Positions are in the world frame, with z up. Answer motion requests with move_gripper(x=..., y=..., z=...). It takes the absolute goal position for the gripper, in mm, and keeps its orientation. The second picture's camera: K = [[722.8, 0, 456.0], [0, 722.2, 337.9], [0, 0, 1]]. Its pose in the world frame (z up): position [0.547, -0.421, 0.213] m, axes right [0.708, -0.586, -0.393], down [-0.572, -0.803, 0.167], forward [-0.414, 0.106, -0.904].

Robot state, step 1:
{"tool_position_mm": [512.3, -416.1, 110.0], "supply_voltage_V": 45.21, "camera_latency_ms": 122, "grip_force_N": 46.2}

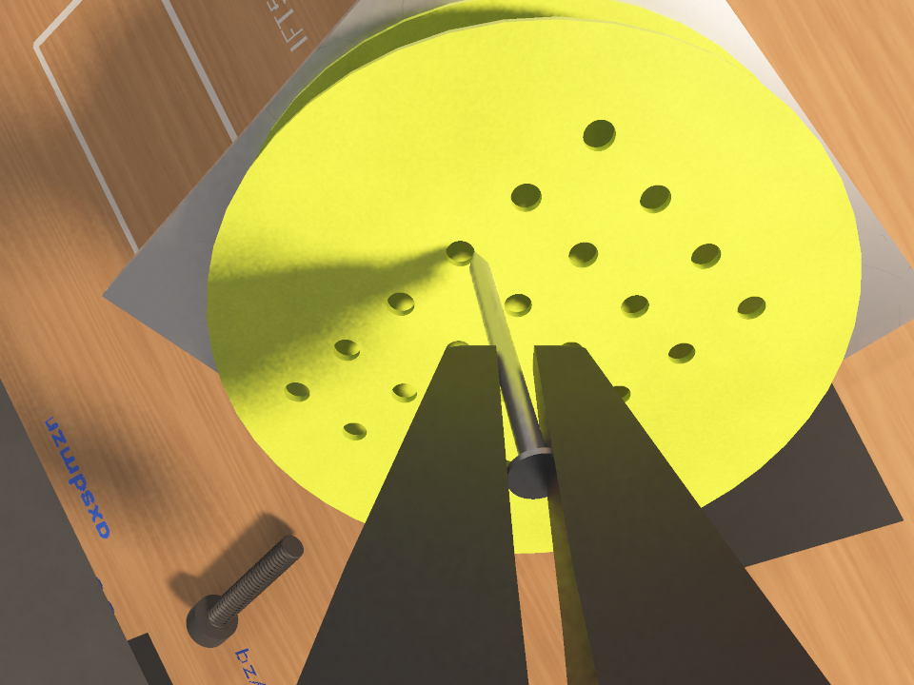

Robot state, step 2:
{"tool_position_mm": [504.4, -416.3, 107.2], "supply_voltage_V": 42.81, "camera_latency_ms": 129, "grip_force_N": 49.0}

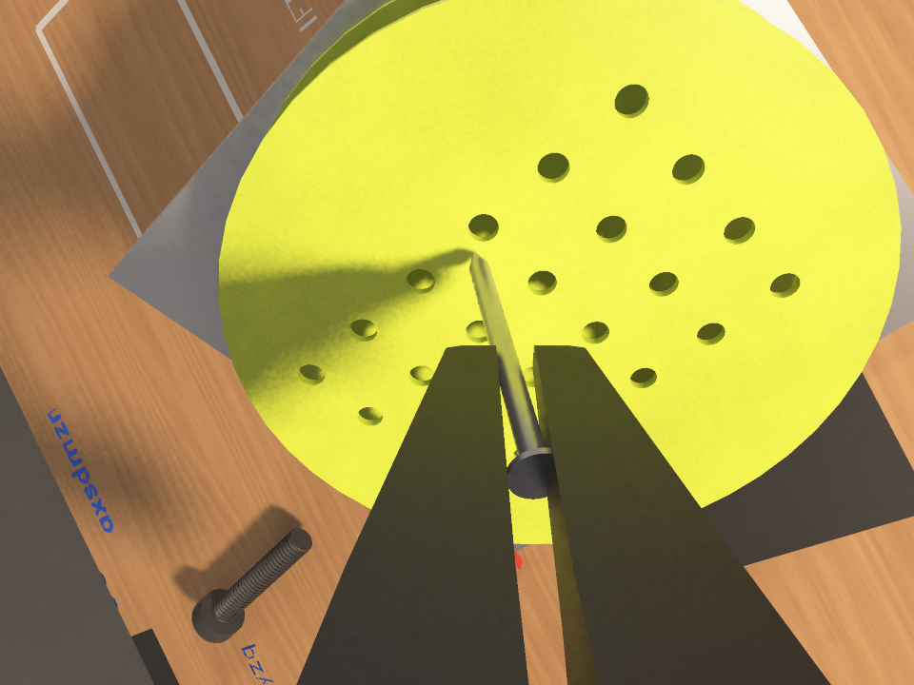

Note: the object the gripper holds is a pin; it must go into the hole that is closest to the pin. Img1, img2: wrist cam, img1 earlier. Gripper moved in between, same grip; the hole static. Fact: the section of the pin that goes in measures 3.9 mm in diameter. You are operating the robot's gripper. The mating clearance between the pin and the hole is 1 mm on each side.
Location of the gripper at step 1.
[512.3, -416.1, 110.0]
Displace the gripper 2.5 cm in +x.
move_gripper(x=529.4, y=-416.3, z=107.2)
